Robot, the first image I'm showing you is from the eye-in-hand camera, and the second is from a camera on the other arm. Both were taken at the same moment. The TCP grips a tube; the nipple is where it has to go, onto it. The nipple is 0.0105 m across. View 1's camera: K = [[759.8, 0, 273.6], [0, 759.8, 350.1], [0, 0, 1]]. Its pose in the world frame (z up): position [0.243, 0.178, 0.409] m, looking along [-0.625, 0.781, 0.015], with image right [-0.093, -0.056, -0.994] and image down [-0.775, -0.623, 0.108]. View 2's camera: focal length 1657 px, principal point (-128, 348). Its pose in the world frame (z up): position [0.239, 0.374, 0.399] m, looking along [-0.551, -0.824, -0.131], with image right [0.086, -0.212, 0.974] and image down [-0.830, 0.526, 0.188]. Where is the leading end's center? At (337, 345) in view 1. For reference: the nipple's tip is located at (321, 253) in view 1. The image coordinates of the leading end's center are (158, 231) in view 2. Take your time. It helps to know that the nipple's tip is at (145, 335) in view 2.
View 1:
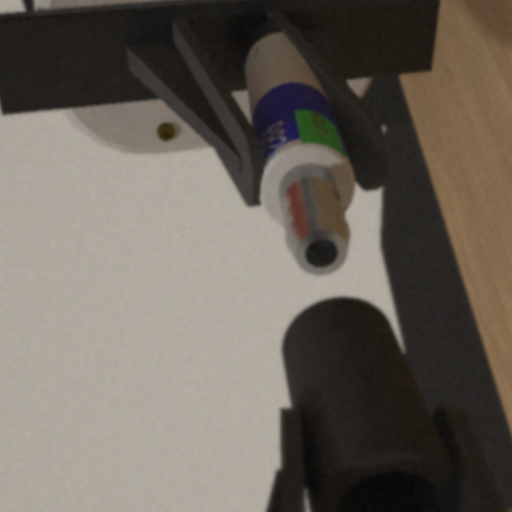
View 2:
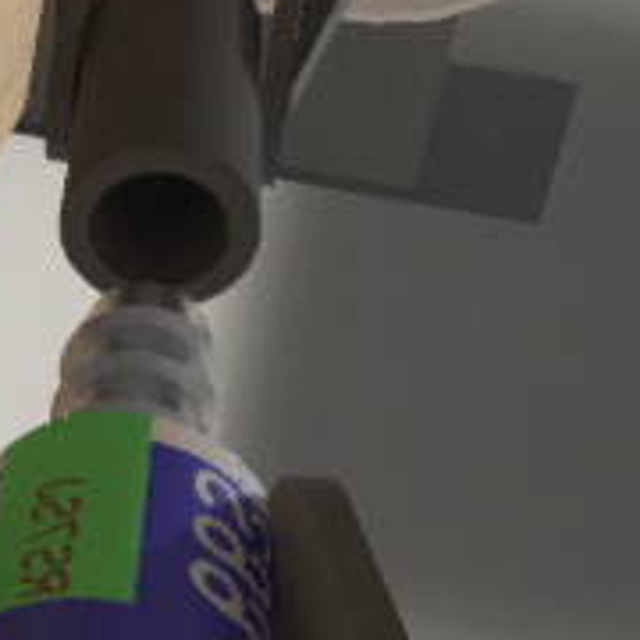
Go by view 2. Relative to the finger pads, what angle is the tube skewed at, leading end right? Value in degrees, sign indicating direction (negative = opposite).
+4
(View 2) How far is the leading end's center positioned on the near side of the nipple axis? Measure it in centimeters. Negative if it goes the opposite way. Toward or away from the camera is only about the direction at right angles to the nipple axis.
-0.27
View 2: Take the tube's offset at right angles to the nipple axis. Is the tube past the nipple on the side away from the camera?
Yes
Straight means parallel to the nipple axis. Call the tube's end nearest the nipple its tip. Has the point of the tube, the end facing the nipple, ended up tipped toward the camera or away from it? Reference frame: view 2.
Away from it
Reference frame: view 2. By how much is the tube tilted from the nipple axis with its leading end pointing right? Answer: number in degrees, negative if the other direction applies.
+1
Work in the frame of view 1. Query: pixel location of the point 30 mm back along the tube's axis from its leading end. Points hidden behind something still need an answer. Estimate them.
(383, 498)
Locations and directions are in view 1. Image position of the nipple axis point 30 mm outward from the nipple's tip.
(349, 379)
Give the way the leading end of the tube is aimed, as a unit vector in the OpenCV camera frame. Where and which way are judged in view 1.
[-0.09, -0.53, 0.84]
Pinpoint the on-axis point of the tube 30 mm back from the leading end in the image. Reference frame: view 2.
(174, 45)
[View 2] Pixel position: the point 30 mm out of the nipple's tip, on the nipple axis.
(168, 143)
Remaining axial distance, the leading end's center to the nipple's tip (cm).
1.97 cm
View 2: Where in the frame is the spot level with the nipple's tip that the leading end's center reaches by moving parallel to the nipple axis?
(141, 368)
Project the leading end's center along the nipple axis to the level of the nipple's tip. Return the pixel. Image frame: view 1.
(321, 268)
